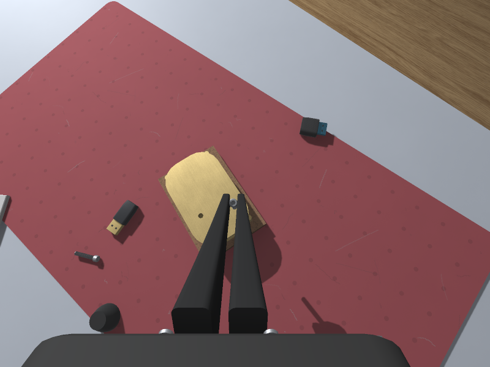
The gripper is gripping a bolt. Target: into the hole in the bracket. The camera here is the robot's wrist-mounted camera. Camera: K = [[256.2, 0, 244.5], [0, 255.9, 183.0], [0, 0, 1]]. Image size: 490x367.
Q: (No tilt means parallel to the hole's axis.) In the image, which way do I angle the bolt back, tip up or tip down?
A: Tip down
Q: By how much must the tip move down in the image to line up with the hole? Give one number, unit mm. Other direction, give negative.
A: 2.2
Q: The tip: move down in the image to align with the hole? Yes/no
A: yes
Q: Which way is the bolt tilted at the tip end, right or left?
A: Left
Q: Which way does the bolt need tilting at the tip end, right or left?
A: Right
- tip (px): (234, 207)
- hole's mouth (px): (200, 215)
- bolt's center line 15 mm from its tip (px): (233, 204)
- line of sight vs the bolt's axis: 8°
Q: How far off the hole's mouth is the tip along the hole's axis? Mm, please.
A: Hard to tell at this size: about 10 to 35 mm. A closer look would help.
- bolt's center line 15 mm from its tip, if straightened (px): (232, 203)
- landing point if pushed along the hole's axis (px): (237, 212)
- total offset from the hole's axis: 33.6 mm
